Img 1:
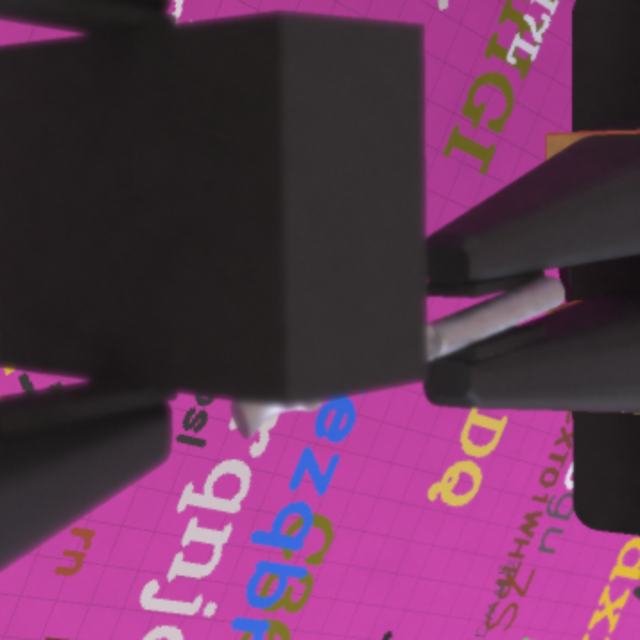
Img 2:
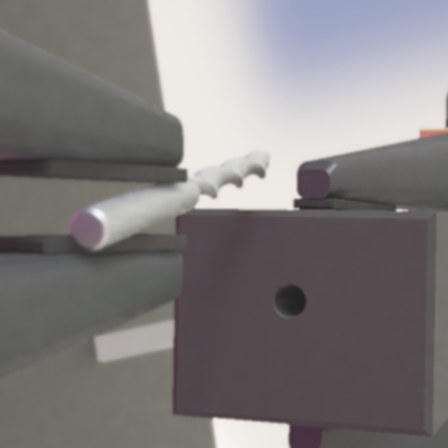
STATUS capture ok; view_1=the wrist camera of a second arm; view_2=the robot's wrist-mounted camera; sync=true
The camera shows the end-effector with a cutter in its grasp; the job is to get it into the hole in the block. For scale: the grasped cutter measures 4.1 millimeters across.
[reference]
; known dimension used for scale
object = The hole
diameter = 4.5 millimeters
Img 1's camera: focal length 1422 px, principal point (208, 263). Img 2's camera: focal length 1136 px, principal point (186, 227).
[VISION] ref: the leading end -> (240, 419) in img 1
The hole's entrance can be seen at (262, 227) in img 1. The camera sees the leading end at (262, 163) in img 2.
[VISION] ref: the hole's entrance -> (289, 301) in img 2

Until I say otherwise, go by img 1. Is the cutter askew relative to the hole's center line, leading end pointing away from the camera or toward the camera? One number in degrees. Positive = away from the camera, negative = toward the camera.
+1
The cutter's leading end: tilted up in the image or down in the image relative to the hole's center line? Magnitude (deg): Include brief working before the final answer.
Leading end at (240, 419)
50 mm back along its center line: (517, 305)
If it were straight, that would be at (519, 364)
The difference has a component of 59.2 px up in the image
At about 8.07 px/mm, that's 59.2 / 8.07 = 7.3 mm
Its rear end leans asin(7.3 / 50) = 8° that way, so its leading end points down in the image
So: 8° down
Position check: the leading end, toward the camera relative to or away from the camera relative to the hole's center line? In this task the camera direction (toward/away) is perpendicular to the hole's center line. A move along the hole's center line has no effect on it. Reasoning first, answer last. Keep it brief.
Img 1: leading end at (240, 419), hole at (262, 227)
Img 2: leading end at (262, 163), hole at (289, 301)
Let g be the gap along the axis, d the offset away from img 1's camera, and s the offset downward in img 1
s ≈ 18.4 mm
In img 1 it looks -3.4 mm out along the axis: 0.68 g - 0.73 d + 0.07 s = -3.4
In img 2 it looks -1.5 mm out along the axis: 0.27 g + 0.86 d - 0.42 s = -1.5
Solving: g = 0.7 mm, d = 7.0 mm
So: Away
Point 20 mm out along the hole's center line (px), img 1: (391, 219)
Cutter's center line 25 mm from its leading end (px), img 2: (204, 185)
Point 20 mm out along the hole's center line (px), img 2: (247, 312)
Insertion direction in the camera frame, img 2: [0.35, -0.01, 0.94]
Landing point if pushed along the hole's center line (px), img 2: (264, 163)
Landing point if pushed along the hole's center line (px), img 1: (235, 420)
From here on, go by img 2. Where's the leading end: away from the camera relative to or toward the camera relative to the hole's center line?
Away
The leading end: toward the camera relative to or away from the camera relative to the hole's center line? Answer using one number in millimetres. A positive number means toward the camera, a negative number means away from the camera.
-2.7
